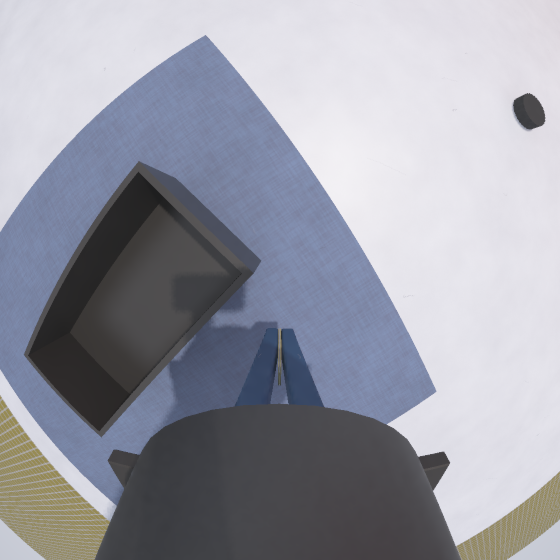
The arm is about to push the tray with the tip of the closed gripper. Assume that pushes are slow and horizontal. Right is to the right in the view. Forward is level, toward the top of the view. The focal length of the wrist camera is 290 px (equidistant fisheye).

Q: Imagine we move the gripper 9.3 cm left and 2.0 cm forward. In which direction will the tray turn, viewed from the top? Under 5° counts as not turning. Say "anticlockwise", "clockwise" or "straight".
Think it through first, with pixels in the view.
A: The push goes from (279, 336) to (126, 300).
In the view, it goes mostly left.
The center of mass is at (132, 309). Projected to the push's height, it's at (118, 316).
The push's line passes above the center of mass.
Pushing left, above the center of mass, turns it counterclockwise.
Answer: anticlockwise

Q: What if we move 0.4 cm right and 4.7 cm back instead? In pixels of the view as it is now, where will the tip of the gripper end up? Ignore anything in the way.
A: (286, 405)

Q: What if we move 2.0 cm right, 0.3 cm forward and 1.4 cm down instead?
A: (311, 323)

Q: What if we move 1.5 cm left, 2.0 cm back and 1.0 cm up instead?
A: (253, 375)

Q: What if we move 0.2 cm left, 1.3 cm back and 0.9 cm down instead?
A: (275, 351)
